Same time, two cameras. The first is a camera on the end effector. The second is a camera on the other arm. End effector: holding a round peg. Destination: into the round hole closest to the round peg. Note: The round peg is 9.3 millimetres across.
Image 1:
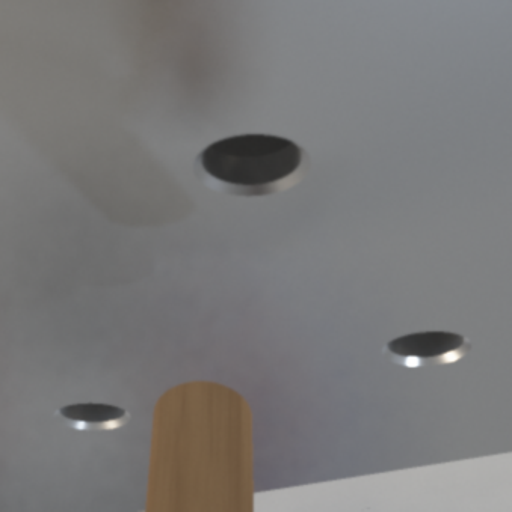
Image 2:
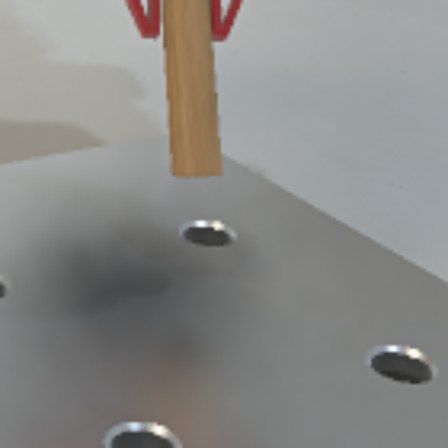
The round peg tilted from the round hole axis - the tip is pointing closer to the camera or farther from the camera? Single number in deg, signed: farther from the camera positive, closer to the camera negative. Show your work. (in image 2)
If it were straight, the round peg would be seen about 68° from end-on
It's seen about 88° from end-on
Its rear end leans 88 - 68 = 20° farther from the camera, so its tip points closer to the camera
Answer: -20
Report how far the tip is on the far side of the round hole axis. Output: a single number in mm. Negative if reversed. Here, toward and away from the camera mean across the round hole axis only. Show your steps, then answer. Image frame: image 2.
Image 2: tip at [197, 176], round hole at [207, 233]
Image 1: tip at [202, 412], round hole at [251, 166]
Let g be the gap along the axis, d the offset away from image 2's camera, and s the offset to the right in image 2
s ≈ -2.3 mm
In image 2 it looks 9.6 mm out along the axis: 0.91 g + 0.41 d = 9.6
In image 1 it looks 22.7 mm out along the axis: 0.85 g - 0.5 d + 0.13 s = 22.7
Solving: g = 17.7 mm, d = -15.9 mm
Answer: -15.9
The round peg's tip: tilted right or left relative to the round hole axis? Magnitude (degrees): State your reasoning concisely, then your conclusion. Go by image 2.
Tip at [197, 176]
30 mm back along its center line: [186, 10]
If it were straight, that would be at [203, 16]
The difference has a component of 17.9 px left
At about 5.42 px/mm, that's 17.9 / 5.42 = 3.3 mm
Its rear end leans asin(3.3 / 30) = 6° that way, so its tip points right
Answer: Right, 6°
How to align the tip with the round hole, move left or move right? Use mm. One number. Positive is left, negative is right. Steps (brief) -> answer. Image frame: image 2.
Tip at [197, 176], round hole at [207, 233]
Gap along the axis ≈ 17.6 mm
Pushed straight in, it lands at [193, 269]
Its miss has a component of 12.3 px left
Scale that way ≈ 5.35 px/mm
Offset = 12.3 / 5.35 = 2.3 mm
Answer: -2.3
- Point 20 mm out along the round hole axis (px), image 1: [265, 377]
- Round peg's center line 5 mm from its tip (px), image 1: [201, 458]
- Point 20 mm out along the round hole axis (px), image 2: [211, 133]
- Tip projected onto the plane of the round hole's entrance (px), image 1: [199, 241]
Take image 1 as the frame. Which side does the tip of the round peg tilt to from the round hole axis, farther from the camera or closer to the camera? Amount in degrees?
Farther, 21°
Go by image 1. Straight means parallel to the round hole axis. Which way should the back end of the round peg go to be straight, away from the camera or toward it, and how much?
Away from the camera, 21 degrees.
